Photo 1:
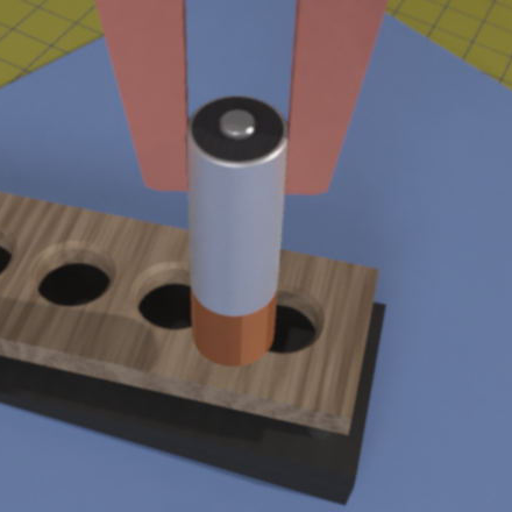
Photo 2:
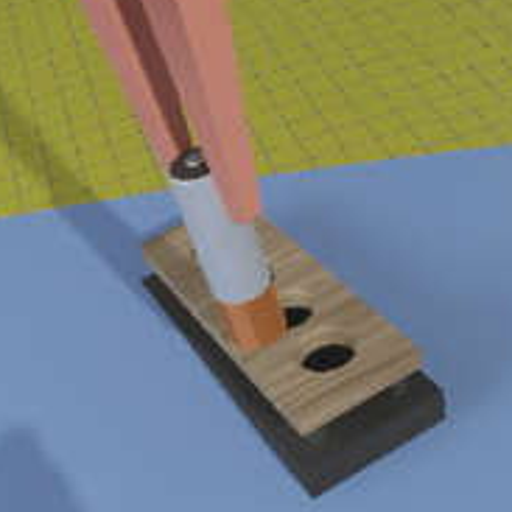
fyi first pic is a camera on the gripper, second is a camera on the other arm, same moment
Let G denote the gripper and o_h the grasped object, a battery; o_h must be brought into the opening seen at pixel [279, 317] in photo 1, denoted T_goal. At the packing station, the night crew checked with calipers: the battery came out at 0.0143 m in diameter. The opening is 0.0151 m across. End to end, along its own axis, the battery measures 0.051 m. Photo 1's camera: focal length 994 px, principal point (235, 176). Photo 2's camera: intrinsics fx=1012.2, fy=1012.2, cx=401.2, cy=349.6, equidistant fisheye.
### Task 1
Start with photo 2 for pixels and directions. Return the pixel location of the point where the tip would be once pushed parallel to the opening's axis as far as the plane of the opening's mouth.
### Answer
(267, 361)
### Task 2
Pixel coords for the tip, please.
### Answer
(258, 330)
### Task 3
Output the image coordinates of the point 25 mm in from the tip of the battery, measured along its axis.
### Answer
(229, 251)
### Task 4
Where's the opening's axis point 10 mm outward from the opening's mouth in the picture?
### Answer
(318, 318)
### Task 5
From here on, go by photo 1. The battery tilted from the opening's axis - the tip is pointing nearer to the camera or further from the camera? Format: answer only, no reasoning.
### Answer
Further
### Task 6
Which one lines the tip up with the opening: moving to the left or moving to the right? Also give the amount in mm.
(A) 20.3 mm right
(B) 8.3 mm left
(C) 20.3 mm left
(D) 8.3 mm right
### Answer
D
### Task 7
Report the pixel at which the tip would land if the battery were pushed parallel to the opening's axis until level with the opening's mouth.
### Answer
(231, 367)
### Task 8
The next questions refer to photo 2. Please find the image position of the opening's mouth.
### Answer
(326, 348)
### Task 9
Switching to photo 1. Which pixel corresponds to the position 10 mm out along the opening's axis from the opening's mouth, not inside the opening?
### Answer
(283, 283)
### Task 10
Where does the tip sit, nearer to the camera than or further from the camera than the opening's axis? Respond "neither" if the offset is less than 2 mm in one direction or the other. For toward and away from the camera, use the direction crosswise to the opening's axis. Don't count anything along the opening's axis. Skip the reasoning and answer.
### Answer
Nearer
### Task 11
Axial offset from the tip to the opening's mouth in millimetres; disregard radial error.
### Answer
10.4 mm
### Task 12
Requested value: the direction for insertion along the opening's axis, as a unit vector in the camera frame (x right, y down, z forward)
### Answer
[-0.03, 0.72, 0.70]
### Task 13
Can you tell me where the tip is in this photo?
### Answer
(232, 332)
